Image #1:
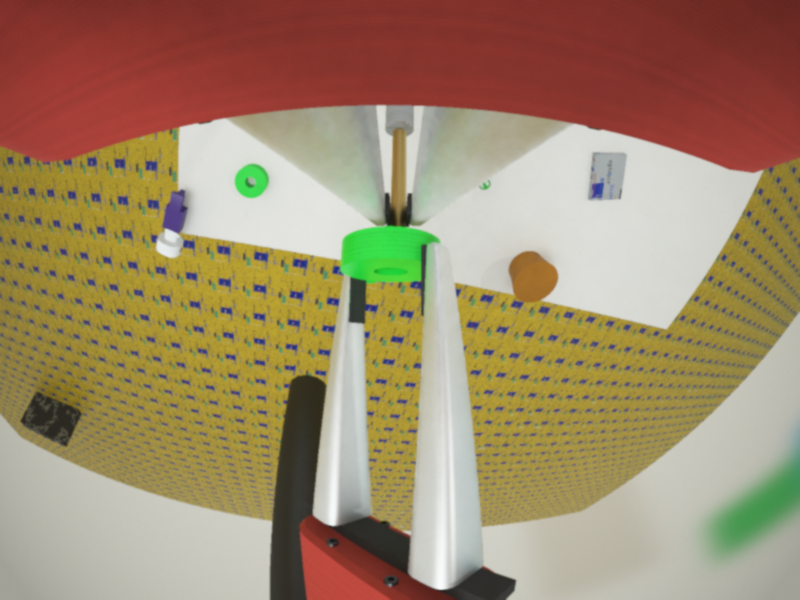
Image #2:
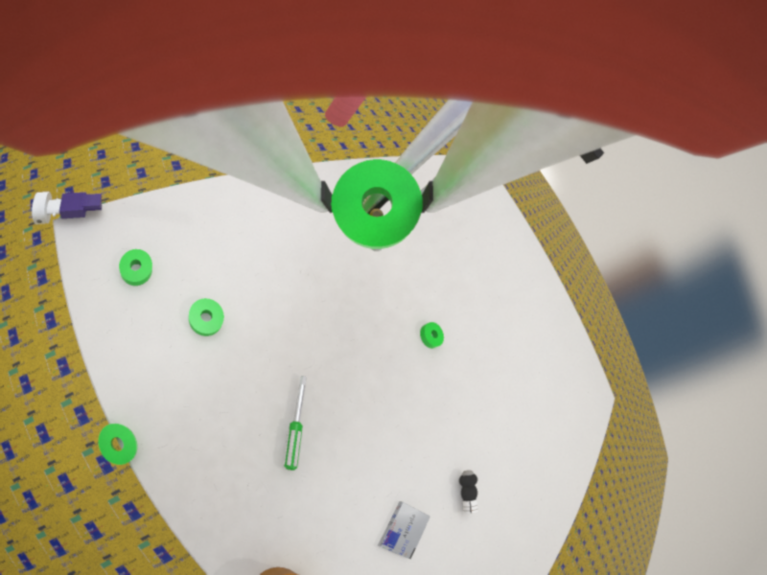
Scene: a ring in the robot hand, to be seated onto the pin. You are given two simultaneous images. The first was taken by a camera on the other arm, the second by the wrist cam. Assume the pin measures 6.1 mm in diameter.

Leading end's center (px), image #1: (391, 243)
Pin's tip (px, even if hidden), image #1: (397, 245)
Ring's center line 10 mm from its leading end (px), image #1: (390, 269)
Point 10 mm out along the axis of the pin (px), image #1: (397, 270)
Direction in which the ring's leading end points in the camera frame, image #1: [0.01, -0.99, 0.15]
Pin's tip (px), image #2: (376, 214)
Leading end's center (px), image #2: (376, 207)
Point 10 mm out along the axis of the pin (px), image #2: (376, 210)
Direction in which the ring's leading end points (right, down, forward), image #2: [-0.02, -0.03, 1.00]
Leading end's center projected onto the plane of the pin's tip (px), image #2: (376, 207)
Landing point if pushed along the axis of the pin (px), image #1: (391, 243)
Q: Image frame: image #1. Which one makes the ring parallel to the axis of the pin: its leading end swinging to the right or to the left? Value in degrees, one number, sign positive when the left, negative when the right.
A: 0
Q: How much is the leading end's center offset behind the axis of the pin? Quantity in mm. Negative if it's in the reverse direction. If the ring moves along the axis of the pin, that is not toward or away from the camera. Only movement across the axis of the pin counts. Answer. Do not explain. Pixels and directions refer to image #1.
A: -2.3
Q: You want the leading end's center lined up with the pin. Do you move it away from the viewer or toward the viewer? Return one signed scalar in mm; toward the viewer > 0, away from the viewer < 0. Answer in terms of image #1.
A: -2.3
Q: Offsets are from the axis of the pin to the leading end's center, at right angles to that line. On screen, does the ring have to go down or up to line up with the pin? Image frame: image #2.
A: Down
